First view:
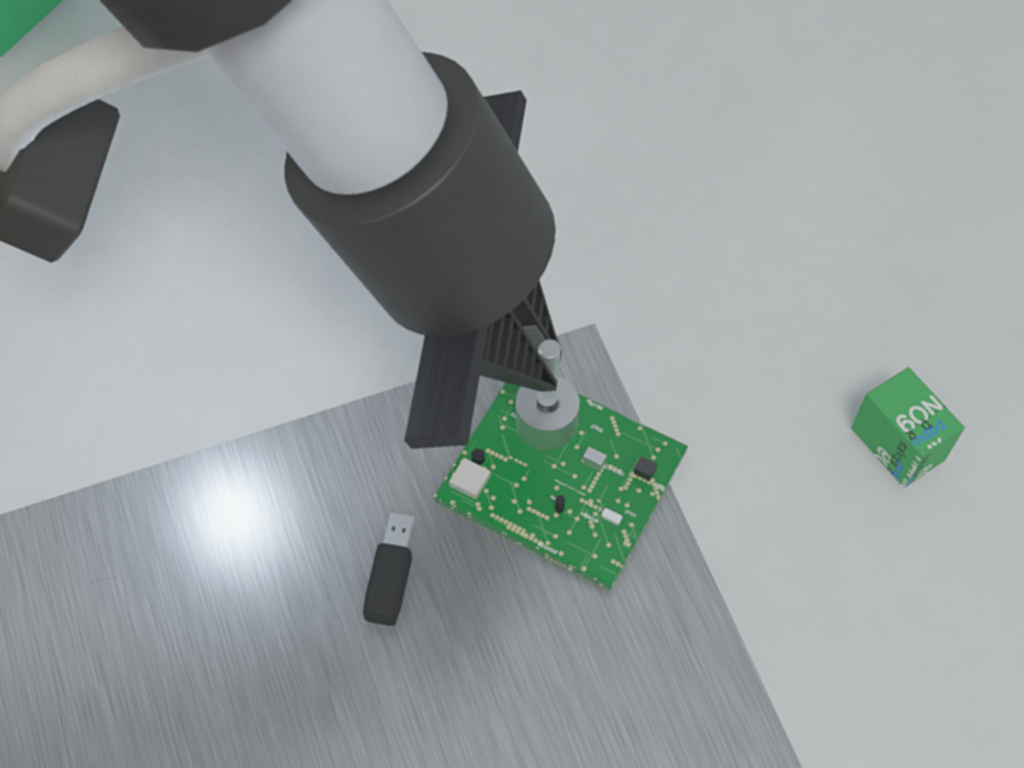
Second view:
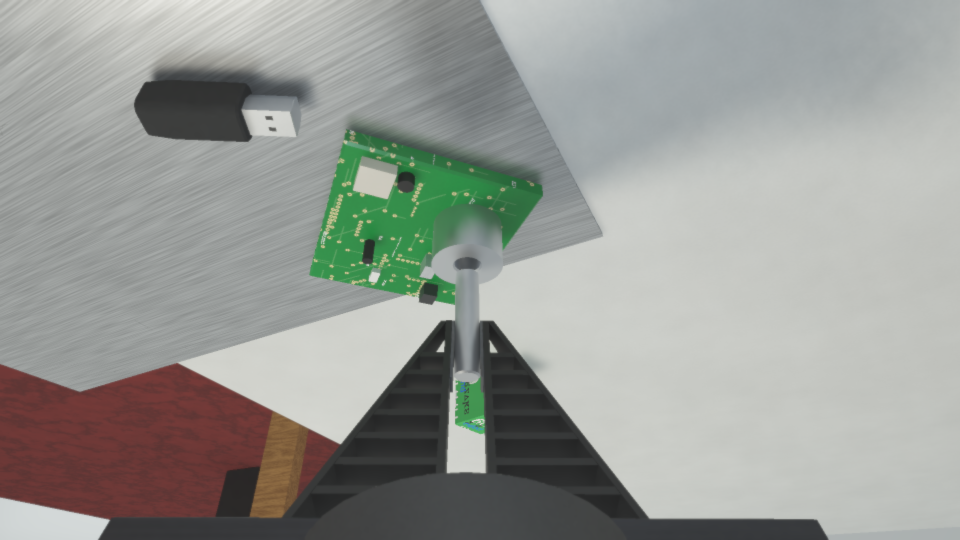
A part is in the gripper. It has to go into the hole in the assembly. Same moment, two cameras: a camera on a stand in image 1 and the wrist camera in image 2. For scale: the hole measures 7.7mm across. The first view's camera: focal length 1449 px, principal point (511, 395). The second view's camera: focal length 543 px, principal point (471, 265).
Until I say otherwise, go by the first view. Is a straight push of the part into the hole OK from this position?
Yes. It's lined up and straight, so slide it straight in.

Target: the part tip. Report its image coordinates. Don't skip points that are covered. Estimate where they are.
(547, 397)

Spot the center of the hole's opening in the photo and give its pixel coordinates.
(547, 402)

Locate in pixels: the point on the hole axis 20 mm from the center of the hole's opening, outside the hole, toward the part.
(549, 373)

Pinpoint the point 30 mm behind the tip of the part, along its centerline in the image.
(549, 353)

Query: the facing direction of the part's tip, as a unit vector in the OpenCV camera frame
[0.00, 0.48, 0.88]

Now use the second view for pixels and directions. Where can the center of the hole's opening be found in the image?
(467, 265)

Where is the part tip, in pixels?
(467, 274)

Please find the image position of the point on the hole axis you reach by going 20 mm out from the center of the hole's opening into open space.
(466, 323)

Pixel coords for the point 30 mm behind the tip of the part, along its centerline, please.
(467, 367)

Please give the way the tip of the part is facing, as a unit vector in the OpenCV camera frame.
[0.00, -0.81, 0.58]

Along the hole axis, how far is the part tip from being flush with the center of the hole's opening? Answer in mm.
3 mm

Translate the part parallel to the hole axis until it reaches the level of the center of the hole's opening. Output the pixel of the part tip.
(467, 265)

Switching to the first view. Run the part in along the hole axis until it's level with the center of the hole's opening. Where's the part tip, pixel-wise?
(547, 402)
